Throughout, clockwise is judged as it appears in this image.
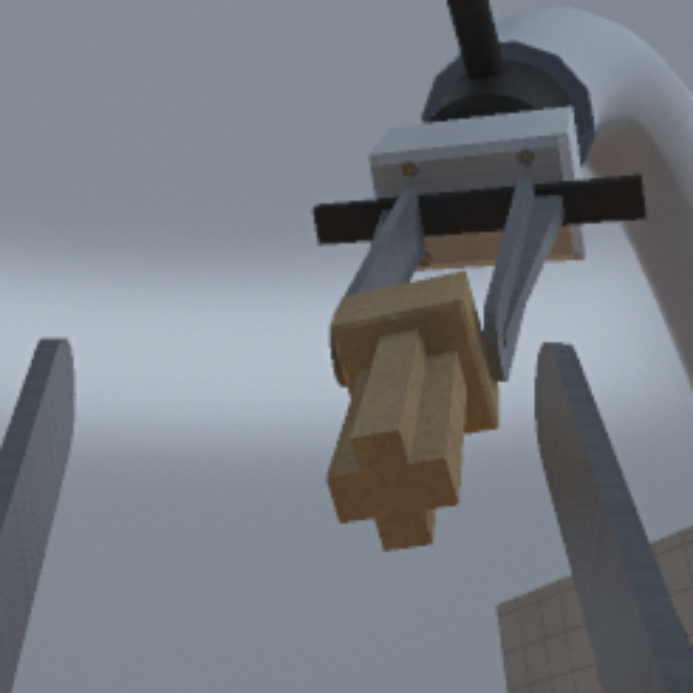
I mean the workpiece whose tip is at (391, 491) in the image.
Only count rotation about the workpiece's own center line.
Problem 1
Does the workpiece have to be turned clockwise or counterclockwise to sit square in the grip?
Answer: clockwise
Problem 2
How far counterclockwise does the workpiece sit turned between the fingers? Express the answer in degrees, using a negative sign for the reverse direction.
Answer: 7
